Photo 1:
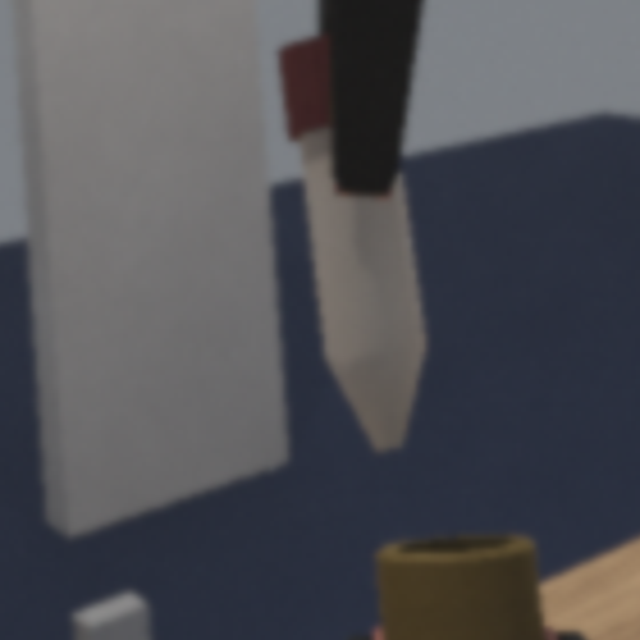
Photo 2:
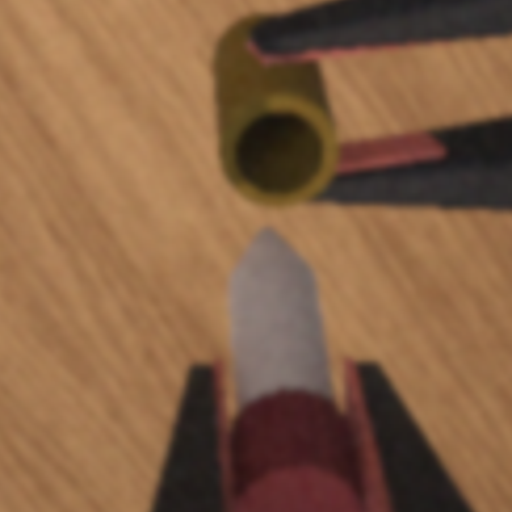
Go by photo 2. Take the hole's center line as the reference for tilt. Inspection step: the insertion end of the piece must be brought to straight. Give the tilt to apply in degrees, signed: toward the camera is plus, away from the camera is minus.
-3°
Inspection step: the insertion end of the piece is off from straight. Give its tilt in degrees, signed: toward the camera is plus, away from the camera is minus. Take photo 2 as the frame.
3°
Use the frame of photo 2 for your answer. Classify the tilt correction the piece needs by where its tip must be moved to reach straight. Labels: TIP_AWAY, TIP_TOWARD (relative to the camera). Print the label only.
TIP_AWAY
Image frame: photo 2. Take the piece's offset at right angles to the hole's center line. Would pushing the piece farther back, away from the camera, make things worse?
Yes
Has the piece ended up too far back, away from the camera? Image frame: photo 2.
Yes
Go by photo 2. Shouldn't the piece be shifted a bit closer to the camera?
Yes
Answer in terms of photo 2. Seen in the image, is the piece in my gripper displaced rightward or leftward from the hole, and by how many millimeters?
Leftward, 2.8 mm
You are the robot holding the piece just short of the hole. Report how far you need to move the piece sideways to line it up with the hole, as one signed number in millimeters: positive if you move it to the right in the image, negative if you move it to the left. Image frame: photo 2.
+2.8 mm
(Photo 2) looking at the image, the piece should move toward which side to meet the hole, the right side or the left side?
the right side
